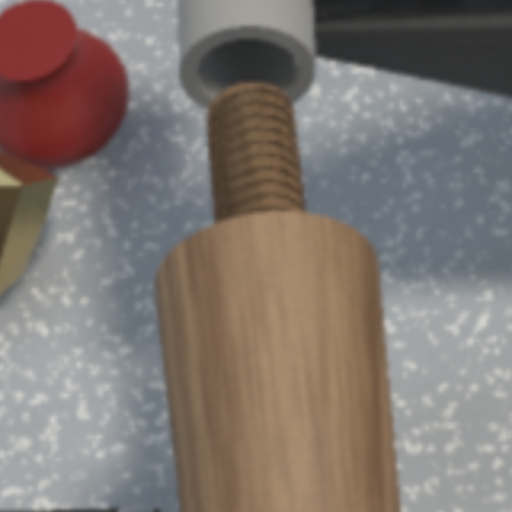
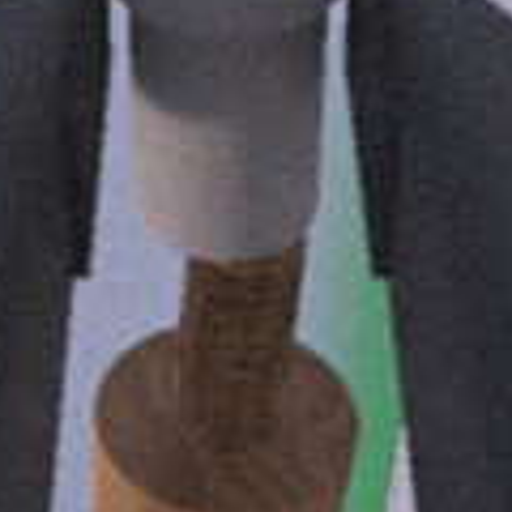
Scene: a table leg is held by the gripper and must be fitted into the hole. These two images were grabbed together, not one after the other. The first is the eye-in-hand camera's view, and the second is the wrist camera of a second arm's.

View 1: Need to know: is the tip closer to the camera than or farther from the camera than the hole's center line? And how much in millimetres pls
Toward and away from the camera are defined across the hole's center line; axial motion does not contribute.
farther, 1.8 mm

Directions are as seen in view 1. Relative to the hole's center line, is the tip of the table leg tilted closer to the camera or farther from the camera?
farther

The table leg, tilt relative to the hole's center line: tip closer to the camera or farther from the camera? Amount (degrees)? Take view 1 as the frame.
farther, 5°

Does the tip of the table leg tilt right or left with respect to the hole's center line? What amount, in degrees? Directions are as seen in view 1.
left, 3°

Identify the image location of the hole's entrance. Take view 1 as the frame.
[247, 74]

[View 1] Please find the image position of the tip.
[249, 113]

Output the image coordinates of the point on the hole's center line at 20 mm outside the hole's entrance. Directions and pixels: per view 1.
[253, 245]

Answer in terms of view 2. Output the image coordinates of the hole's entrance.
[226, 196]

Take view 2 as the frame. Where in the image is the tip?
[248, 229]

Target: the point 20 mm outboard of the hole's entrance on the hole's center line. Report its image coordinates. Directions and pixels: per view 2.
[225, 369]

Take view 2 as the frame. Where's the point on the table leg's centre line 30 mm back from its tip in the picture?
[219, 484]

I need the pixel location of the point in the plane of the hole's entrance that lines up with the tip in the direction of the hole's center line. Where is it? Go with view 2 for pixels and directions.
[249, 197]

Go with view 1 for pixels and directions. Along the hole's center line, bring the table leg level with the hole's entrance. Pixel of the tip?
[248, 85]

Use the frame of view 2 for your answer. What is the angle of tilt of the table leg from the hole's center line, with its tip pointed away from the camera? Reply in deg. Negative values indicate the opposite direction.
3
